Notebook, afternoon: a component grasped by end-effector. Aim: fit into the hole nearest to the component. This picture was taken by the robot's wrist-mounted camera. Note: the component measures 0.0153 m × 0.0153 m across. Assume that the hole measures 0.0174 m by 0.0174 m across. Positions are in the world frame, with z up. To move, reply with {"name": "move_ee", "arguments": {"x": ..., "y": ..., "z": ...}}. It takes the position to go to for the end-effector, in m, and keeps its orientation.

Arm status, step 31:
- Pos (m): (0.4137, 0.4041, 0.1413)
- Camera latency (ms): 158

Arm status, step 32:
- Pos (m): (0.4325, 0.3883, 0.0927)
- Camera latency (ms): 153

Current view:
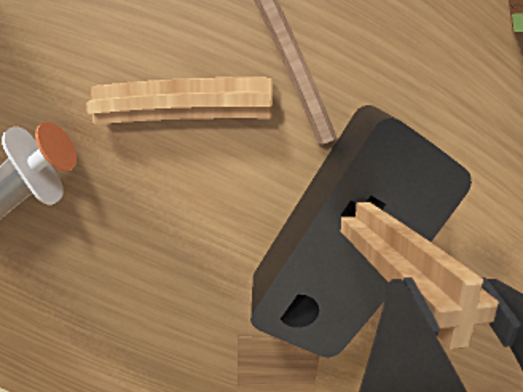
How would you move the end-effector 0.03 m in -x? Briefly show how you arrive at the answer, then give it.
Now at (0.4325, 0.3883, 0.0927)
Move by (-0.0300, 0.0000, 0.0000)
x: 0.4325 - 0.0300 = 0.4025
y: 0.3883 + 0.0000 = 0.3883
z: 0.0927 + 0.0000 = 0.0927
Answer: {"name": "move_ee", "arguments": {"x": 0.4025, "y": 0.3883, "z": 0.0927}}

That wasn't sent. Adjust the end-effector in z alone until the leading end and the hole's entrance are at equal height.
{"name": "move_ee", "arguments": {"x": 0.4325, "y": 0.3883, "z": 0.0889}}

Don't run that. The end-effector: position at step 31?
(0.4137, 0.4041, 0.1413)

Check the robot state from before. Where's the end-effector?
(0.4325, 0.3883, 0.0927)
